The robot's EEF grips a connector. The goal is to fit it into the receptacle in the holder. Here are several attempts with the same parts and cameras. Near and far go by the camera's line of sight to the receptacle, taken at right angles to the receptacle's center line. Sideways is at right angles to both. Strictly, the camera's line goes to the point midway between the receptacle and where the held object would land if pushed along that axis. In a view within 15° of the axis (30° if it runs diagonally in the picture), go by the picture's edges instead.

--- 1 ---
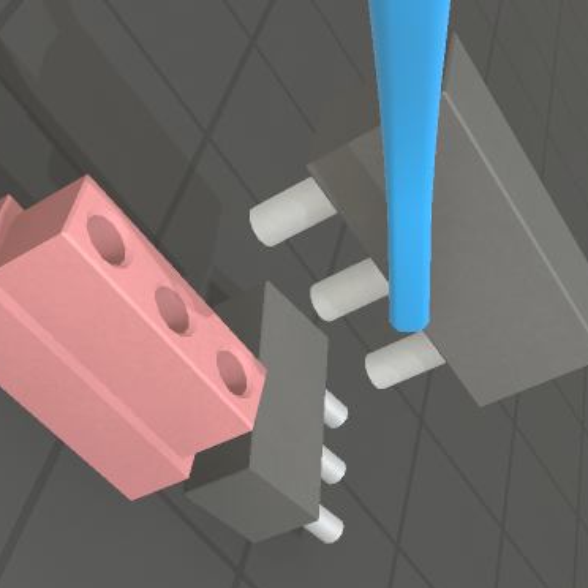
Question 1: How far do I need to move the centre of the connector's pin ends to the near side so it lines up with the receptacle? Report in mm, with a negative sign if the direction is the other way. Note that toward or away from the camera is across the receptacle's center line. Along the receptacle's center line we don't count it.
+1.6
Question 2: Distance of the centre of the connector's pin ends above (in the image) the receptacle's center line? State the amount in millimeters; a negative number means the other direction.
-6.9
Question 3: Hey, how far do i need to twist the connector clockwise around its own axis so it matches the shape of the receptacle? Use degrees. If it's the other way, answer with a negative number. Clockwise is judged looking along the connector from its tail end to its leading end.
-3
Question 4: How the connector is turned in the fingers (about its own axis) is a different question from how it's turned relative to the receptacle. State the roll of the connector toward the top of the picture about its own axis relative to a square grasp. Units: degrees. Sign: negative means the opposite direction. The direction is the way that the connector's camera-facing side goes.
+11
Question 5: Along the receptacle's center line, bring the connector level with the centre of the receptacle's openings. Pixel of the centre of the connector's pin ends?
(207, 355)
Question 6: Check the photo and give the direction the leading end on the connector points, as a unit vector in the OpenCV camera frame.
[-0.84, 0.28, 0.46]
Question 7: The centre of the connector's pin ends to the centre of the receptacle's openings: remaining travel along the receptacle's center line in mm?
18.2 mm

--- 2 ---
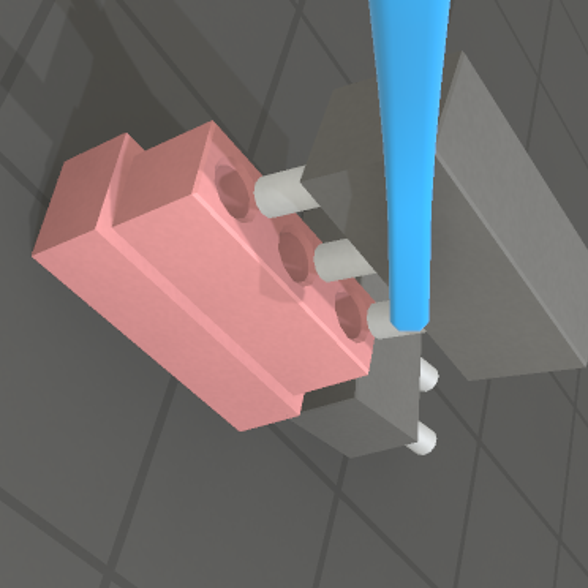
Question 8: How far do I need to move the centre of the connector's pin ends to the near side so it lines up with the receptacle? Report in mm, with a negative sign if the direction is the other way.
+1.5
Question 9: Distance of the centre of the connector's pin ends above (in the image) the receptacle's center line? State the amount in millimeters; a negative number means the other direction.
-1.9
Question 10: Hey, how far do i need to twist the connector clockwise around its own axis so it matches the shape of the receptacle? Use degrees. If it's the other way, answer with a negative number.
0
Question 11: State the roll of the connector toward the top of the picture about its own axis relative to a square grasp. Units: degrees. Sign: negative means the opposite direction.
0
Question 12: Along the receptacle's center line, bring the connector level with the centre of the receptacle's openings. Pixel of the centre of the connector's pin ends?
(309, 268)
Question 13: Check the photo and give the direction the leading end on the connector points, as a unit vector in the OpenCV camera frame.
[-0.82, 0.01, 0.57]
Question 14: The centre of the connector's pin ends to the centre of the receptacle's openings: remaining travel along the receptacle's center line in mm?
2.6 mm

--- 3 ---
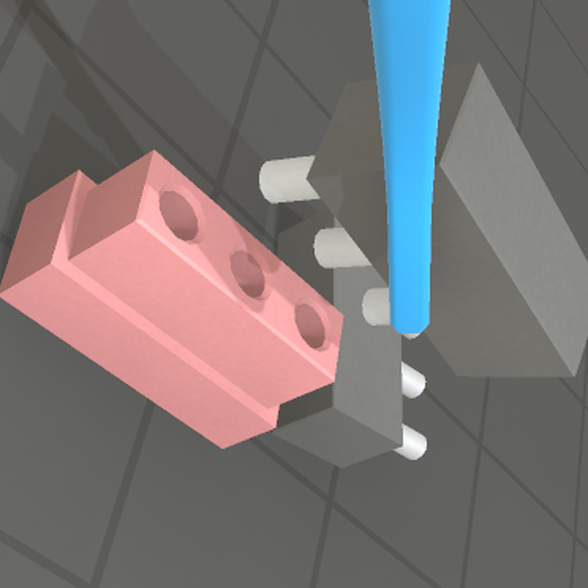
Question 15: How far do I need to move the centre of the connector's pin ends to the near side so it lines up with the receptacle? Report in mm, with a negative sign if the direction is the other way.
+1.6
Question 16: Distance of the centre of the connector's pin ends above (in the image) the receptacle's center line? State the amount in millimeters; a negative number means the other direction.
-1.5
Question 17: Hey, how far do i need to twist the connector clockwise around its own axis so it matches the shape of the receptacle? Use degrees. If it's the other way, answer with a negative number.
0
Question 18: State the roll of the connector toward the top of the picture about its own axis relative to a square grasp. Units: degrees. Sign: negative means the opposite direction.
-2
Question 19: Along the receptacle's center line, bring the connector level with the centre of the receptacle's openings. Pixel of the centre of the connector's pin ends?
(263, 279)
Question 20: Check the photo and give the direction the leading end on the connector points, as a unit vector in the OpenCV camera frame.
[-0.83, -0.10, 0.55]
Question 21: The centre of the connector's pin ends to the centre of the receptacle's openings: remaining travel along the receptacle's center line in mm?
10.7 mm

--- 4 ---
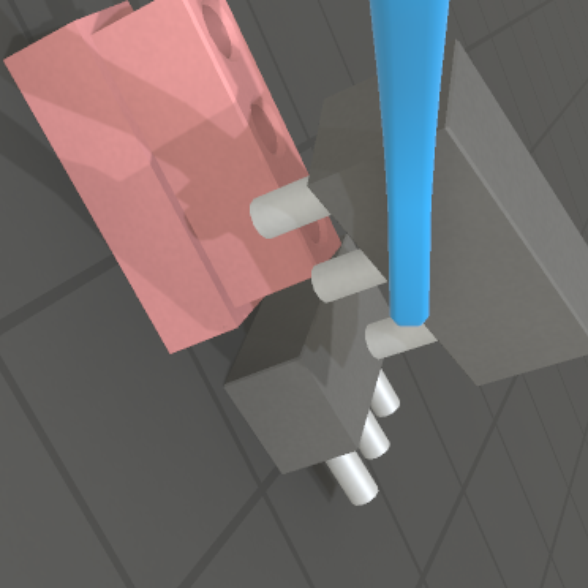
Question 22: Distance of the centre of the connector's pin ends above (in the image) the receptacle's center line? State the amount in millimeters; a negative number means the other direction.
-19.4
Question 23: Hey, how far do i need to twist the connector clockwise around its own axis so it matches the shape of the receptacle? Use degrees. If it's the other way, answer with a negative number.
+27
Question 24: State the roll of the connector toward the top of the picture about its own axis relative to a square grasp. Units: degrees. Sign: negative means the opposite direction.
0
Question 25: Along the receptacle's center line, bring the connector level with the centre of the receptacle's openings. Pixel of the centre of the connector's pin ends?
(313, 287)
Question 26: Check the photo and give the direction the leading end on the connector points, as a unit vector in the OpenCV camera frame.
[-0.85, 0.17, 0.50]
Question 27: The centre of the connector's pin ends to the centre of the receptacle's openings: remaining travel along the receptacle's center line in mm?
1.2 mm

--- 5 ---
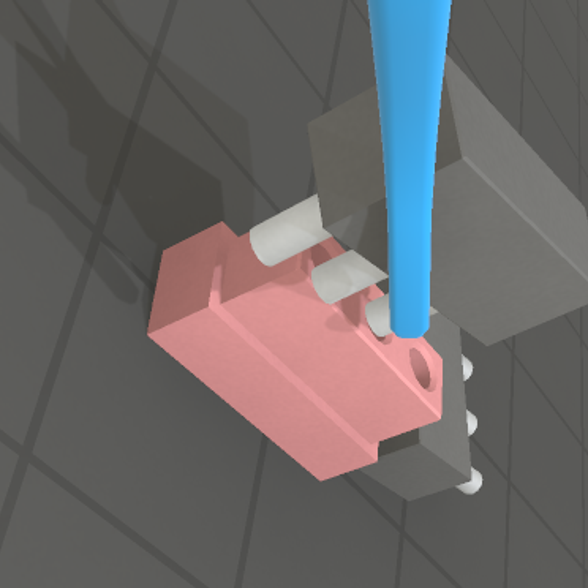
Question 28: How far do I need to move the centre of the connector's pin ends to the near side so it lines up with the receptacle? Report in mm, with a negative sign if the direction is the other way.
-19.1
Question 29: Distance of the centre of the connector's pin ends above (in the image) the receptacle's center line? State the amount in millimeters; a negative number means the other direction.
+6.6
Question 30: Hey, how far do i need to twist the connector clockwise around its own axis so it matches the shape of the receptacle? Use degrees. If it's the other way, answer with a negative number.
+17
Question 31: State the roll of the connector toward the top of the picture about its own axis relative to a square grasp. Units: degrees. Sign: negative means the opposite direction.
-17
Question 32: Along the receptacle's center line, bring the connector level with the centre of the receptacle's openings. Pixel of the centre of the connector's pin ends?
(296, 297)
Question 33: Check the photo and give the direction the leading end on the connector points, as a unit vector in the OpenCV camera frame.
[-0.84, 0.28, 0.46]
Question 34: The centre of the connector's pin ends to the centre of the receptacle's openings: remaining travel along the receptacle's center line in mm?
4.0 mm

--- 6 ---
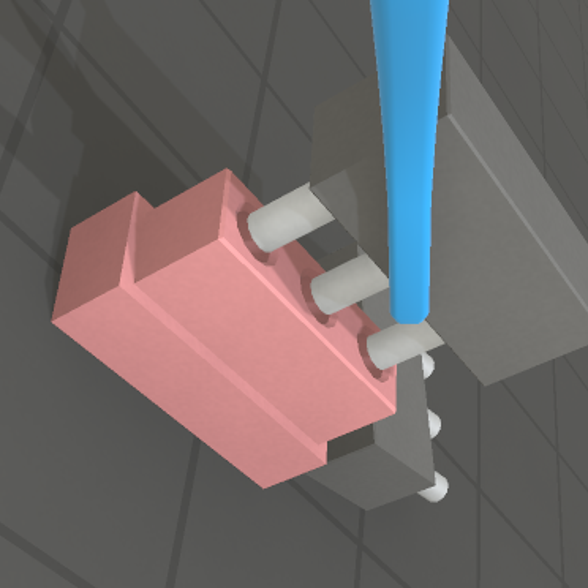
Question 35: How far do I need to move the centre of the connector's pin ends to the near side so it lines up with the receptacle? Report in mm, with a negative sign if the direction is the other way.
0.0
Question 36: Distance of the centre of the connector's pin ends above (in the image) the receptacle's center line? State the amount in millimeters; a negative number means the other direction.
0.0
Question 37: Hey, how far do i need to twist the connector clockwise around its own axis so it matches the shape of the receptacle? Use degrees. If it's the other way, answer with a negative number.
0
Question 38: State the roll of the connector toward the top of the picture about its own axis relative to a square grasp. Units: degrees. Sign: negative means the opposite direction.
0
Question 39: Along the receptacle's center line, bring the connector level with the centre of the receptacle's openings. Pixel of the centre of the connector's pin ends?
(319, 297)
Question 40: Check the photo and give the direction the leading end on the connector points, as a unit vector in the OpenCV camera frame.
[-0.84, 0.28, 0.46]
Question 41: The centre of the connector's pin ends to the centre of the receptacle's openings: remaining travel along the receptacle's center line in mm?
0.4 mm

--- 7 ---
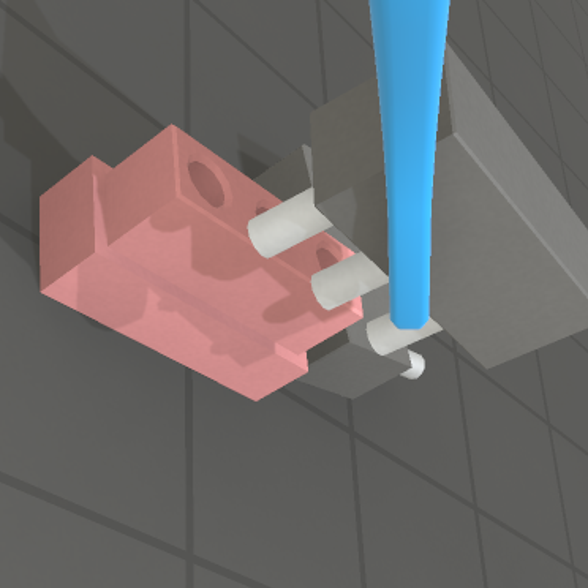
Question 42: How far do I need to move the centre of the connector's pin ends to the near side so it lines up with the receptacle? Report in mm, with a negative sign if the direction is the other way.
-13.2
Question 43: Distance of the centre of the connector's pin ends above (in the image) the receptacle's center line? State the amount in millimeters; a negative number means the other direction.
-9.8
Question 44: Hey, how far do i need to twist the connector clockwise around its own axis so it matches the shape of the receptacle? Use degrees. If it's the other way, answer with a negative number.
-3
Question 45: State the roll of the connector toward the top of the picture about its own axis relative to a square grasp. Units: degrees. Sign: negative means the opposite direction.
-8
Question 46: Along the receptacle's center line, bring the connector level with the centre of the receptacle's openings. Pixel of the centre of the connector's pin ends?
(275, 320)
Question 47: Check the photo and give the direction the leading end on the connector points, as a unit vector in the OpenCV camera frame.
[-0.84, 0.28, 0.46]
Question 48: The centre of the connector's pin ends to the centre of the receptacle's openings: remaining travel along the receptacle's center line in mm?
7.9 mm

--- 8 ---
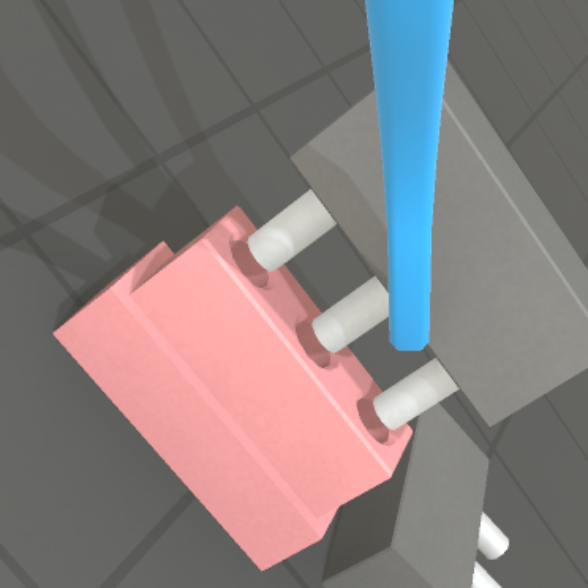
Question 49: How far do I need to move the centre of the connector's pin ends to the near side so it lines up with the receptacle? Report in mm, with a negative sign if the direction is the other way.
-0.1
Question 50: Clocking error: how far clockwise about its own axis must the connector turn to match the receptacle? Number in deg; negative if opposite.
-1
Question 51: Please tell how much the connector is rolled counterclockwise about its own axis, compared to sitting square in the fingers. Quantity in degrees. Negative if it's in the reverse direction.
-27
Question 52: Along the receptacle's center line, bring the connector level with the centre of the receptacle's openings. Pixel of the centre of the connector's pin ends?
(316, 341)
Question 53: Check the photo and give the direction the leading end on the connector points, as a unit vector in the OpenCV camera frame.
[-0.79, 0.44, 0.43]
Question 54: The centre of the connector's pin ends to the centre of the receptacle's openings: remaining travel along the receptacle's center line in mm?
1.4 mm
